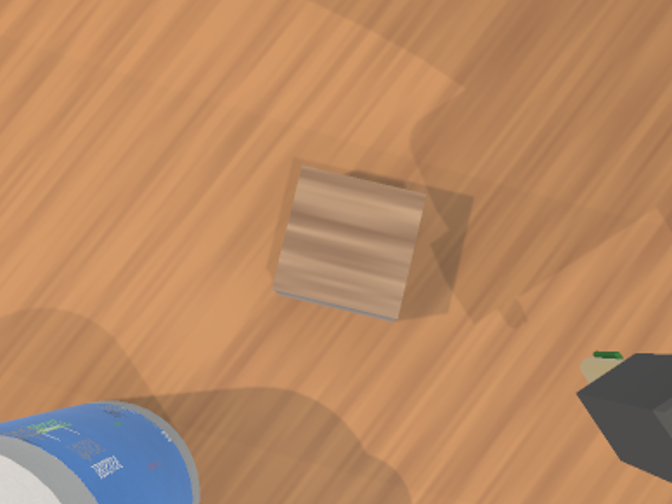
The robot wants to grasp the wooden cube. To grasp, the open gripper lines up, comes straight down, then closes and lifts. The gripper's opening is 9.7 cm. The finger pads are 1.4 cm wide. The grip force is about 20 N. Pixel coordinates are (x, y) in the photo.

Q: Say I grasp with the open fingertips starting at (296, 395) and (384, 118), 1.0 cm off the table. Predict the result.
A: It's held firmly, and lifts cleanly.
